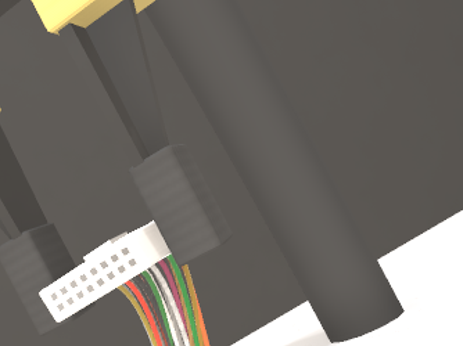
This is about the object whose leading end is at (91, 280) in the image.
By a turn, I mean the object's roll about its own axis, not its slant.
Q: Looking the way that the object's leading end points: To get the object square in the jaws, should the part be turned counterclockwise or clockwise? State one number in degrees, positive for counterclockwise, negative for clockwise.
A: +4
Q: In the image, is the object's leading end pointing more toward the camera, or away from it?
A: Toward
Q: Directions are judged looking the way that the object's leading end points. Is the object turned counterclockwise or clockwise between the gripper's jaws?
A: Clockwise
